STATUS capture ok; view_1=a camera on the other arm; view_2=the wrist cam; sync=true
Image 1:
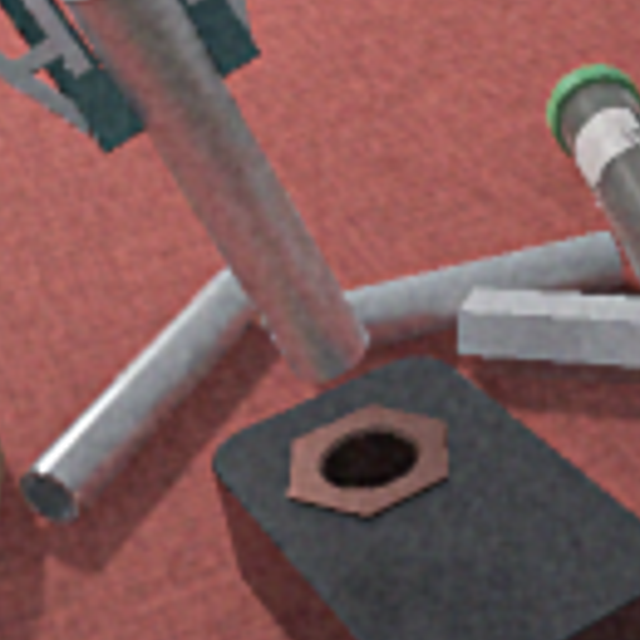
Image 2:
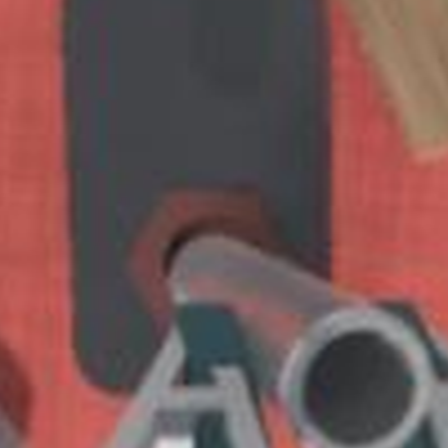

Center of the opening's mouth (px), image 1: (369, 457)
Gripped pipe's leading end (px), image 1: (329, 352)
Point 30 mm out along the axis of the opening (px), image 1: (340, 309)
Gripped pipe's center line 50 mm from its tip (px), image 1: (185, 109)
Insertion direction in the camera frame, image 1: [0.09, 0.87, 0.49]
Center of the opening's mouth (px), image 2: (209, 265)
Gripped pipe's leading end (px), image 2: (213, 278)
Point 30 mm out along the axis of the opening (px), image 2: (185, 287)
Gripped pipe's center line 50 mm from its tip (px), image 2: (291, 336)
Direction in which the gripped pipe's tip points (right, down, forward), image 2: [0.00, -0.16, 0.99]
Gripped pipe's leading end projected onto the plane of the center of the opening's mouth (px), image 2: (228, 261)
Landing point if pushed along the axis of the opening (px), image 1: (353, 467)

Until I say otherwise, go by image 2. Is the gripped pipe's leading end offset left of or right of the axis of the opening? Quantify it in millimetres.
Right, 3.4 mm

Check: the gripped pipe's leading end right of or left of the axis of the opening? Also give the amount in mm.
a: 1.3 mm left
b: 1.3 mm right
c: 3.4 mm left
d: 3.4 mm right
d

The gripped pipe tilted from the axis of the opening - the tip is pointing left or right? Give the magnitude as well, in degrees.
Left, 16.3°

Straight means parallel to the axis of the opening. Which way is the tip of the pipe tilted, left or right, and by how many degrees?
Left, 16.3 degrees

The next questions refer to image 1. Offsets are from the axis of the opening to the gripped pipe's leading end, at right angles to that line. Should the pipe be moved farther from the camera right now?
Yes

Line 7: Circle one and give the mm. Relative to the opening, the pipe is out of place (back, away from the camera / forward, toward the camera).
Forward, toward the camera, 1.9 mm
